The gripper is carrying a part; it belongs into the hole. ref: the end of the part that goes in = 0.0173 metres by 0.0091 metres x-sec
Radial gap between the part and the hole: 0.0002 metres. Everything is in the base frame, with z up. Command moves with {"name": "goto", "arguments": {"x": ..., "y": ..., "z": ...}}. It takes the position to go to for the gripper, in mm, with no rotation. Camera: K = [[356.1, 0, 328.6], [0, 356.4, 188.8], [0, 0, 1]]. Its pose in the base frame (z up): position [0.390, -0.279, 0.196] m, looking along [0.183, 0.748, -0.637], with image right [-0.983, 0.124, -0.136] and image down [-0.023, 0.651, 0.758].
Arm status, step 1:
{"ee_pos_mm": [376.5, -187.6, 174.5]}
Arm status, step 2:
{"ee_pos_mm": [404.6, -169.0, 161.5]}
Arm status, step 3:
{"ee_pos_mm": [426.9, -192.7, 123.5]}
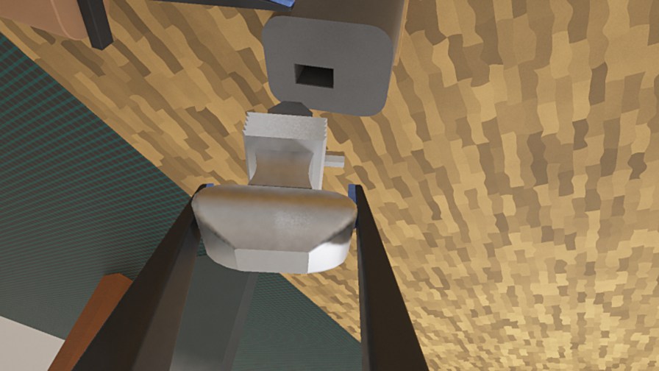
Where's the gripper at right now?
[426.9, -192.7, 123.5]
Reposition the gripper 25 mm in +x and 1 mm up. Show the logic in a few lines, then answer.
Now at [426.9, -192.7, 123.5]
Move by [25.0, 0.0, 1.0]
x: 426.9 + 25.0 = 451.9
y: -192.7 + 0.0 = -192.7
z: 123.5 + 1.0 = 124.5
=> {"name": "goto", "arguments": {"x": 451.9, "y": -192.7, "z": 124.5}}
